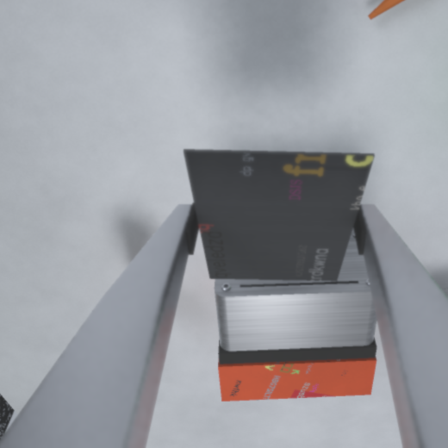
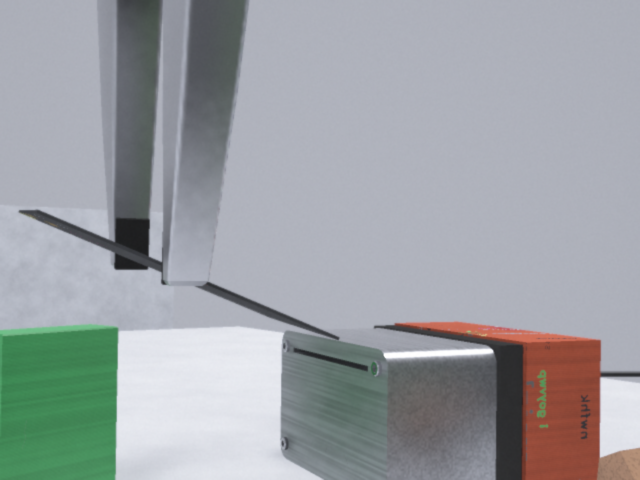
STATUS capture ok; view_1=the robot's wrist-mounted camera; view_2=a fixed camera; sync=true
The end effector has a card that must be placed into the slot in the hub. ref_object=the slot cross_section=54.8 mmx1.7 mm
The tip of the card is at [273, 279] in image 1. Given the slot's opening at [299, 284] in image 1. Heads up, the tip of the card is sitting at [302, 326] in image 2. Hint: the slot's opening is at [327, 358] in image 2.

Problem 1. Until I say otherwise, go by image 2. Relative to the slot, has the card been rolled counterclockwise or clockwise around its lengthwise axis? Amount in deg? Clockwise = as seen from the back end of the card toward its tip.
3° clockwise
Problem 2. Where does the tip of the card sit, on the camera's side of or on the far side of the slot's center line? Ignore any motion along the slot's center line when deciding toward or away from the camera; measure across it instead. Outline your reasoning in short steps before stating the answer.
Image 2: tip at [302, 326], slot at [327, 358]
Image 1: tip at [273, 279], slot at [299, 284]
Let g be the gap along the axis, d the offset away from image 2's camera, and s the offset downward in image 2
s ≈ -10.0 mm
In image 2 it looks 7.2 mm out along the axis: 0.9 g + 0.43 d + 0.01 s = 7.2
In image 1 it looks -11.1 mm across the axis (right is positive): 0.98 d - 0.21 s = -11.1
Solving: g = 14.5 mm, d = -13.5 mm
=> Camera's side
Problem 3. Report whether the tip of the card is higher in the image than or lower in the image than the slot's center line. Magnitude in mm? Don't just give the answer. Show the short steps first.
Tip at [302, 326], slot at [327, 358]
Gap along the axis ≈ 14.5 mm
Pushed straight in, it lands at [345, 326]
Its miss has a component of 31.9 px up in the image
Scale that way ≈ 3.2 px/mm
Offset = 31.9 / 3.2 = 10.0 mm
=> 10.0 mm higher
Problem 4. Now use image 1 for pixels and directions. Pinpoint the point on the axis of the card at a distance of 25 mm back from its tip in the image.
[274, 252]
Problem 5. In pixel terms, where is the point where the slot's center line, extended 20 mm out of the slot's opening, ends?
[300, 250]
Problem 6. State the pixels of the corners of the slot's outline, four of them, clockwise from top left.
[241, 284], [356, 280], [357, 283], [241, 287]
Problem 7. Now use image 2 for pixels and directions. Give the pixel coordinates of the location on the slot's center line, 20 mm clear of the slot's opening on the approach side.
[269, 360]
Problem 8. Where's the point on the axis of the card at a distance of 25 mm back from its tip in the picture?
[229, 296]
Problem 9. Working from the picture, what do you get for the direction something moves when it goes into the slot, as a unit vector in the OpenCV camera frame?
[0.91, 0.02, 0.42]
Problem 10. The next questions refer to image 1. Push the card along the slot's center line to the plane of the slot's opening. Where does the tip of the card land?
[273, 303]
